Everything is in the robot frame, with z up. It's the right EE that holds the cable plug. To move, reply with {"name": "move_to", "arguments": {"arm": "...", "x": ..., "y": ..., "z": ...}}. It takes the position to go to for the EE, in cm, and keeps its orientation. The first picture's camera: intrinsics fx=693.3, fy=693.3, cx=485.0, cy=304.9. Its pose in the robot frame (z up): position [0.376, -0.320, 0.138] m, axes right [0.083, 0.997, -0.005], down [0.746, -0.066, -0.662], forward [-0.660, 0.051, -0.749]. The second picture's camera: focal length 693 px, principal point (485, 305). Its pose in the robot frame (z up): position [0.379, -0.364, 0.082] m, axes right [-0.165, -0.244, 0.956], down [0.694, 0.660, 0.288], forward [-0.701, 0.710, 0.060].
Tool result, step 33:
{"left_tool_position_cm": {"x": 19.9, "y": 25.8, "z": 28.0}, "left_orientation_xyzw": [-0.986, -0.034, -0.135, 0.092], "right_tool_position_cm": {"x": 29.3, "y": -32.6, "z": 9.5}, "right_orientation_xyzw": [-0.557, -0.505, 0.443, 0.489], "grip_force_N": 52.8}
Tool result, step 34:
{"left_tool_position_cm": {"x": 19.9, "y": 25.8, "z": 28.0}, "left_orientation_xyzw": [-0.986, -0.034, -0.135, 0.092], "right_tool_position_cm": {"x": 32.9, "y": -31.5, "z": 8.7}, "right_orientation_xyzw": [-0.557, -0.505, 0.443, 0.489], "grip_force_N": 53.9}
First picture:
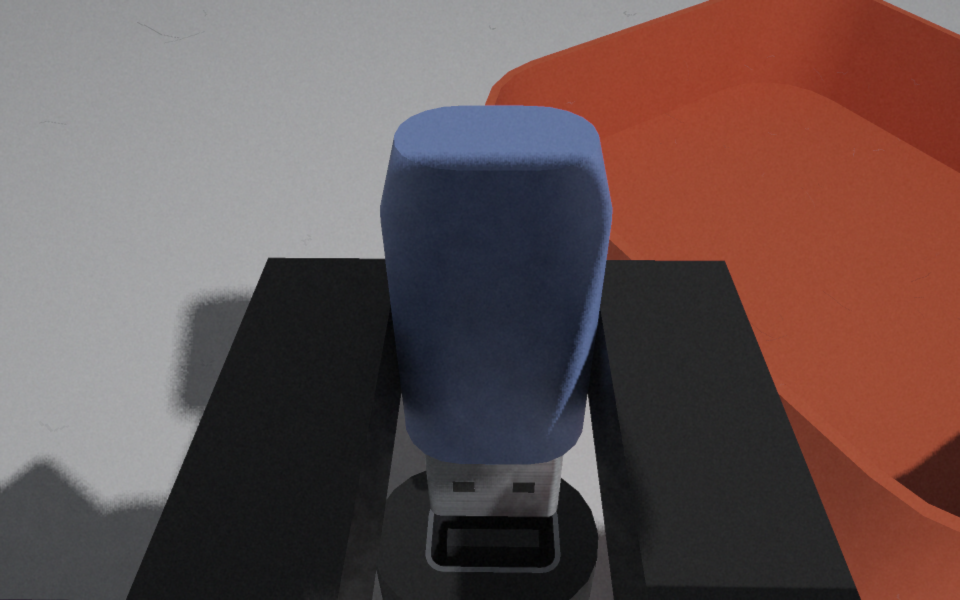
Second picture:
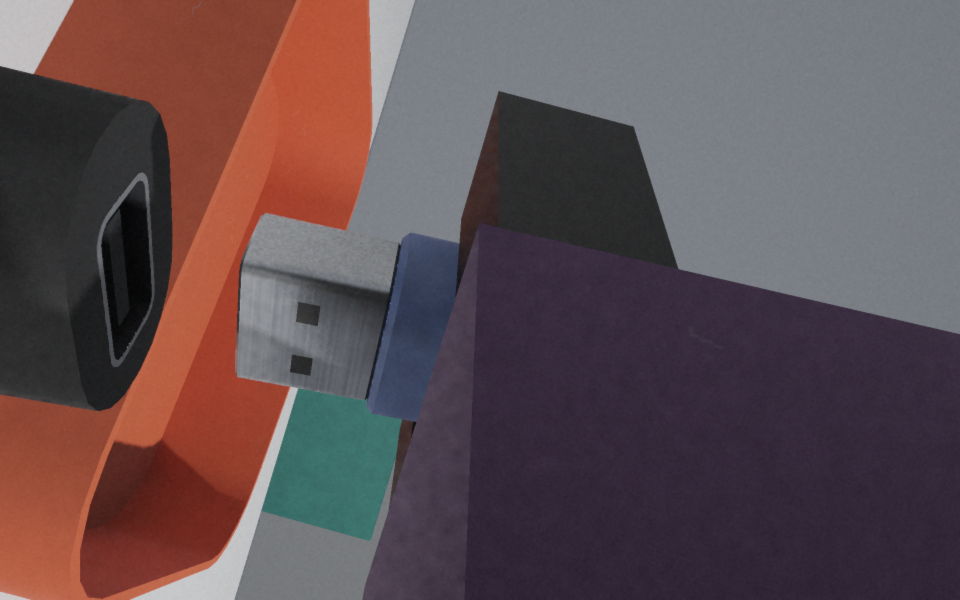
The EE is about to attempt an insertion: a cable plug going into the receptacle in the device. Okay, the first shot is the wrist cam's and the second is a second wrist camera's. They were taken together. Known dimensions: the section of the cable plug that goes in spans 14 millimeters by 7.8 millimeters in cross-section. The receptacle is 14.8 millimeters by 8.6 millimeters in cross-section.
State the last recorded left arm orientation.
[-0.986, -0.034, -0.135, 0.092]

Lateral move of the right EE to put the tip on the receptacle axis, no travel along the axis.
{"name": "move_to", "arguments": {"arm": "right", "x": 32.9, "y": -31.5, "z": 8.7}}

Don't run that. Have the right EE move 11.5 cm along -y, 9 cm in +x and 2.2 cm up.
{"name": "move_to", "arguments": {"arm": "right", "x": 41.9, "y": -43.0, "z": 10.9}}
